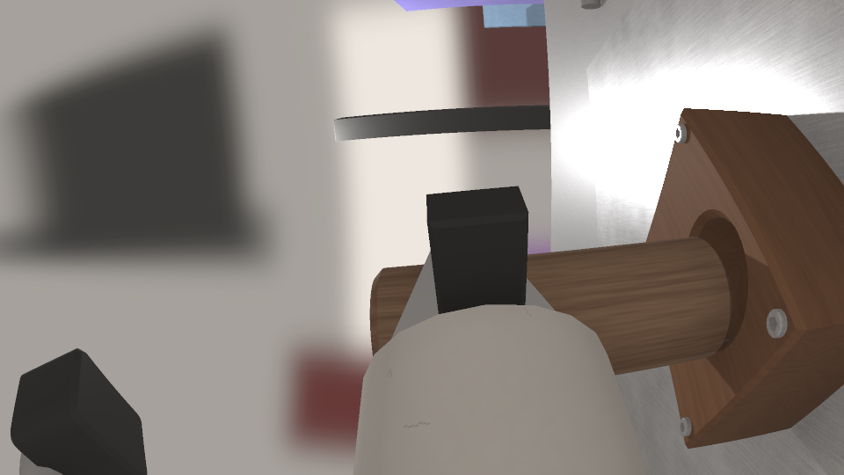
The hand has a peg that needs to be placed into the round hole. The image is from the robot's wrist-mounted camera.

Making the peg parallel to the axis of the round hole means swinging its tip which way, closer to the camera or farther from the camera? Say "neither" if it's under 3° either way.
Closer
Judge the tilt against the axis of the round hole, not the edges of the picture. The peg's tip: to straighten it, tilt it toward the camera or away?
Toward, by 4°.
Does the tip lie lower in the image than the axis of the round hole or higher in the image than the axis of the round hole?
Lower
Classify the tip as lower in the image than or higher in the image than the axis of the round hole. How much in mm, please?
4 mm lower
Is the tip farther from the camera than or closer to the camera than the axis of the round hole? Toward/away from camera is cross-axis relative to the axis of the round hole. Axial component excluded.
Farther
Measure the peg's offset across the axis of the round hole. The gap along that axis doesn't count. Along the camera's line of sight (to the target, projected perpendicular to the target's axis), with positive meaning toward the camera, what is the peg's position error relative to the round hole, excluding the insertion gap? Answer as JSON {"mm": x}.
{"mm": -3}
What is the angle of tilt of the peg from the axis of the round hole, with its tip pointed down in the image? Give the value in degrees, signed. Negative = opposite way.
-4
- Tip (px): (703, 296)
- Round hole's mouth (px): (711, 280)
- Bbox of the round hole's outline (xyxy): [686, 217, 743, 343]
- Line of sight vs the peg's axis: 59°
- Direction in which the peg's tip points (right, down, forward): [0.99, -0.09, -0.06]
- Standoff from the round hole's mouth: 2 mm
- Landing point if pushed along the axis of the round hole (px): (708, 296)
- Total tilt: 6°
